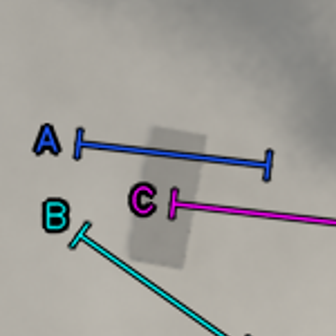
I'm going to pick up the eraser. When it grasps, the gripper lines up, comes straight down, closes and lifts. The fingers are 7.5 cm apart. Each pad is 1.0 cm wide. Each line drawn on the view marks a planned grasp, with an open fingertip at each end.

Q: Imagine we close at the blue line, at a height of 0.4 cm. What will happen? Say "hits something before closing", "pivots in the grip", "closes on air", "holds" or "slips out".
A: holds
